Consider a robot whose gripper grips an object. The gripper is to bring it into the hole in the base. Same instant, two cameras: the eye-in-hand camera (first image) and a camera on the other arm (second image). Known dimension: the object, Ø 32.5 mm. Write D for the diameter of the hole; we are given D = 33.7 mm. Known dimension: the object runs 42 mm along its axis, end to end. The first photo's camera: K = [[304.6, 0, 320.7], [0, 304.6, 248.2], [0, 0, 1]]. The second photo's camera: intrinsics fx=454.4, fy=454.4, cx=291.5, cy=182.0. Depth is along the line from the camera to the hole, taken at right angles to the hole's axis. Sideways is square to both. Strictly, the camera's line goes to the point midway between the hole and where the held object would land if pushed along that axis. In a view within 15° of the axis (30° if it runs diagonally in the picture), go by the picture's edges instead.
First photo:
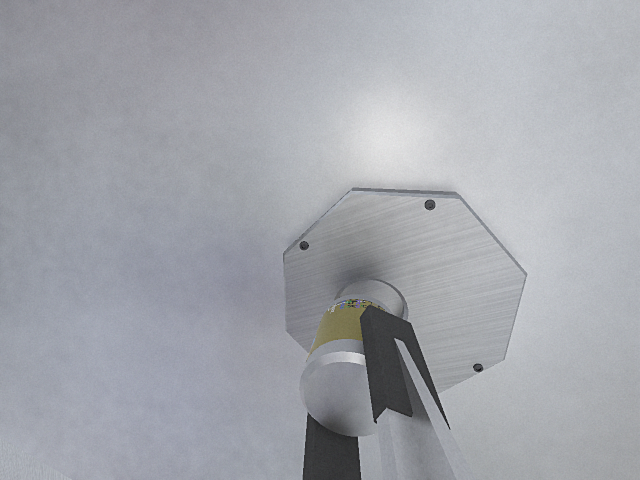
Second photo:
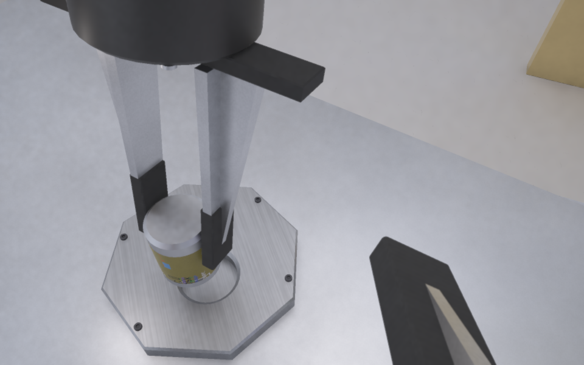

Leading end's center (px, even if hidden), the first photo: (358,326)
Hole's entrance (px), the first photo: (369,312)
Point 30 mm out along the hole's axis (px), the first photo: (365,350)
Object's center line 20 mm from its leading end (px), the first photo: (354,355)
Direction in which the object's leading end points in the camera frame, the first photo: [0.19, -0.31, 0.93]
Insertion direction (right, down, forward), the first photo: [0.20, -0.33, 0.92]
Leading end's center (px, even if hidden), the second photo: (192,261)
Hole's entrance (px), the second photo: (208,273)
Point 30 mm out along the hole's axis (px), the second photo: (201,248)
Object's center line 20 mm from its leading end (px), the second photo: (185,242)
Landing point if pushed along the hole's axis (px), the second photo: (197,279)
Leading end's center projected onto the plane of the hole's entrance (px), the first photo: (362,301)

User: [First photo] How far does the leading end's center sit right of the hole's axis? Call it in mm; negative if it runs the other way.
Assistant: -4.2

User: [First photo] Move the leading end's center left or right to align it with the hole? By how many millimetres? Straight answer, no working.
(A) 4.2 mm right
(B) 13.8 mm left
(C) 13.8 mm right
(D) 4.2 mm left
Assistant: A

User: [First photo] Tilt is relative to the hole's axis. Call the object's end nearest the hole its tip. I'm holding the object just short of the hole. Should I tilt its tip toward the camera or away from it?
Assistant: Toward the camera.

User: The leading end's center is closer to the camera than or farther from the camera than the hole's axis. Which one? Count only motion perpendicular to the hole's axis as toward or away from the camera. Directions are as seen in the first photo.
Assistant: Closer

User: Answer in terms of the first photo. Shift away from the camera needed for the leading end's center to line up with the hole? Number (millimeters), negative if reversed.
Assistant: 5.4

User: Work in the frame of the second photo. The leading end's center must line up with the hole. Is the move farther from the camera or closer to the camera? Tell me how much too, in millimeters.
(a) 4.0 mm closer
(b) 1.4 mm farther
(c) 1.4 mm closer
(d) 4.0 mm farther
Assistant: b

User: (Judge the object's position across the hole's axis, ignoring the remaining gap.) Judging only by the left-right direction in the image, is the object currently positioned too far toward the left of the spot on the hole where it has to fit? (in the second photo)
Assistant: Yes
